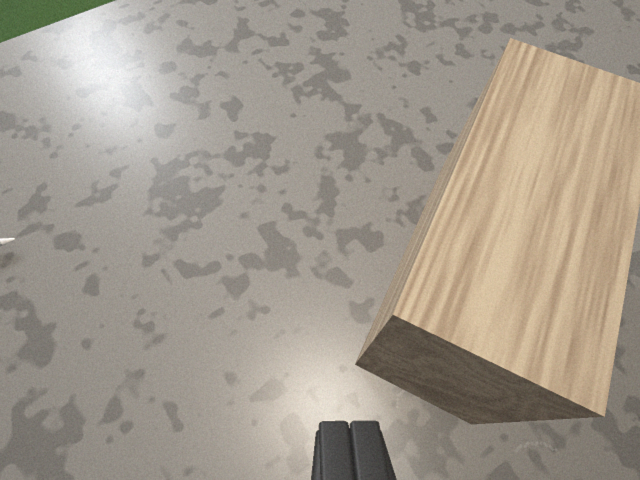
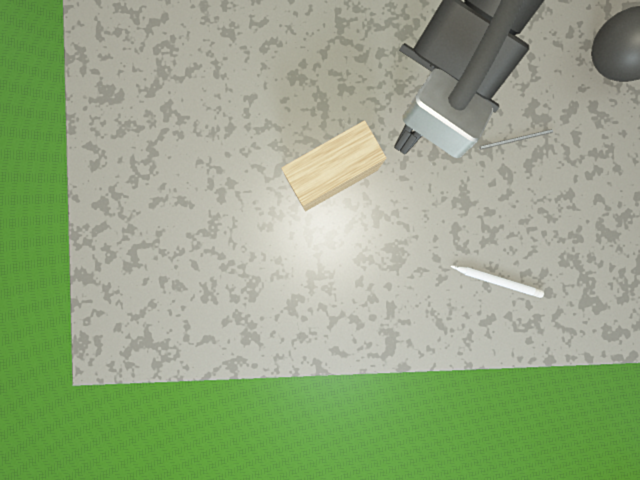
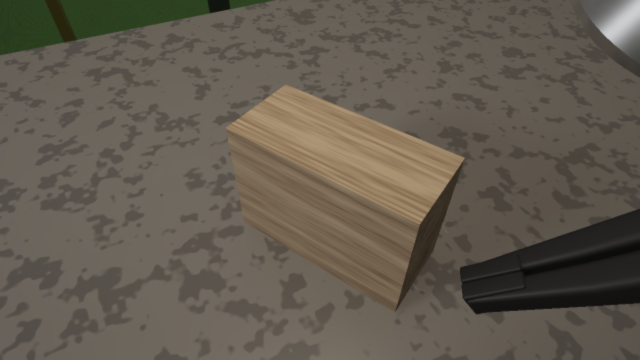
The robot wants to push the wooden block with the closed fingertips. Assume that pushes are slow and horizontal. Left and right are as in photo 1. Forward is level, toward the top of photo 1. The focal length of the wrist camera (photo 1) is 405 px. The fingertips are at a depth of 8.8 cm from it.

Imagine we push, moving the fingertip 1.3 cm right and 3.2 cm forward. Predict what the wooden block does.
It slides, and turns clockwise by about 10° (seen from above).

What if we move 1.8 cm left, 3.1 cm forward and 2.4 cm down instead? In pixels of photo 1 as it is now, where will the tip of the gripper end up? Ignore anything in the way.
(278, 323)

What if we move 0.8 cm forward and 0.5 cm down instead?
(344, 399)

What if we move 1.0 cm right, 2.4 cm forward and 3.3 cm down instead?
(367, 351)
